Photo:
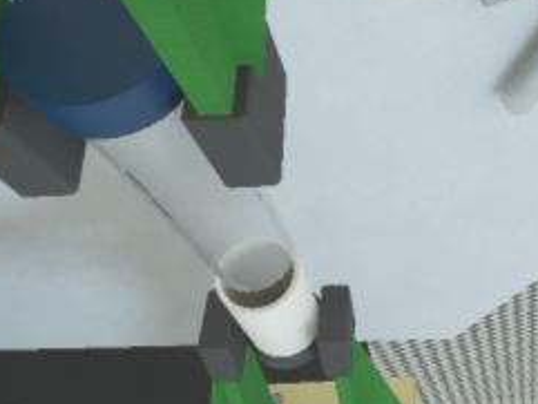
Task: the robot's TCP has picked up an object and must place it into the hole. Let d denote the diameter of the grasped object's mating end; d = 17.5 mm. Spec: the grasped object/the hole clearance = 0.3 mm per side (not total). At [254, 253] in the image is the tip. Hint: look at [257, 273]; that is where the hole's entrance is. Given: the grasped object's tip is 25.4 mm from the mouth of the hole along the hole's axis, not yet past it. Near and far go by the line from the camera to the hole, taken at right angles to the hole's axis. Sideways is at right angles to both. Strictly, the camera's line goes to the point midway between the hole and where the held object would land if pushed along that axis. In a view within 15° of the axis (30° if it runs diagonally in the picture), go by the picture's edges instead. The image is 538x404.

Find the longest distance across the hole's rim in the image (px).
76 px
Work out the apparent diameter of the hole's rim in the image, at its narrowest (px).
66 px
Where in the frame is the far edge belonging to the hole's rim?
[241, 245]
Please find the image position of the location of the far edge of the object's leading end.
[237, 224]
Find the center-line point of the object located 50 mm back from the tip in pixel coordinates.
[182, 155]
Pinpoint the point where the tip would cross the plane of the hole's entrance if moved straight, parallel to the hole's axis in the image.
[276, 292]
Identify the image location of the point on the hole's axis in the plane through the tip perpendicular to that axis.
[233, 231]
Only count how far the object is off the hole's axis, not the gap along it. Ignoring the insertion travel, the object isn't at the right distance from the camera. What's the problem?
It's too close to the camera.
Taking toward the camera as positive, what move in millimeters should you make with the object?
-7 mm
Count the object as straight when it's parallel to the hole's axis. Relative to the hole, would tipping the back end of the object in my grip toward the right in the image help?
Yes
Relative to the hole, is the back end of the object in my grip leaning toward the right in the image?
No
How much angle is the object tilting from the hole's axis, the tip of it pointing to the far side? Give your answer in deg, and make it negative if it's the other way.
3
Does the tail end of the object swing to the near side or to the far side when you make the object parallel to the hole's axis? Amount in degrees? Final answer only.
Far side, 3°
